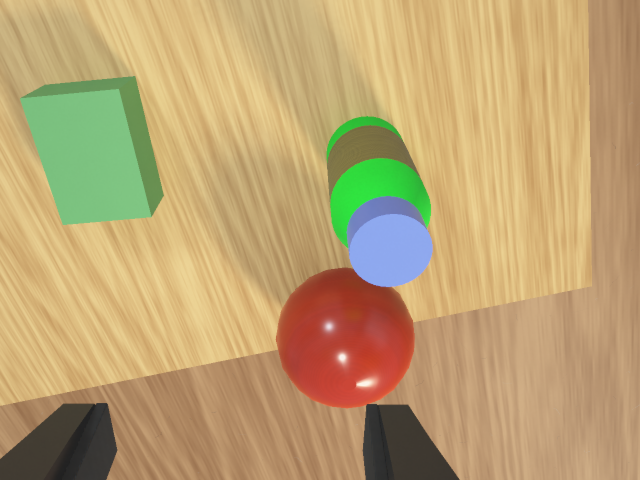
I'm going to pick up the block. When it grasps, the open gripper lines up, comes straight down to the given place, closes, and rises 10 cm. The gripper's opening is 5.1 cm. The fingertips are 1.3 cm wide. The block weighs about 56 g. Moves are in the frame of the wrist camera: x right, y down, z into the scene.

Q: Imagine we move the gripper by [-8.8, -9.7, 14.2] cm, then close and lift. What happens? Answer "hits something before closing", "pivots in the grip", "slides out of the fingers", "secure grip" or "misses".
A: secure grip
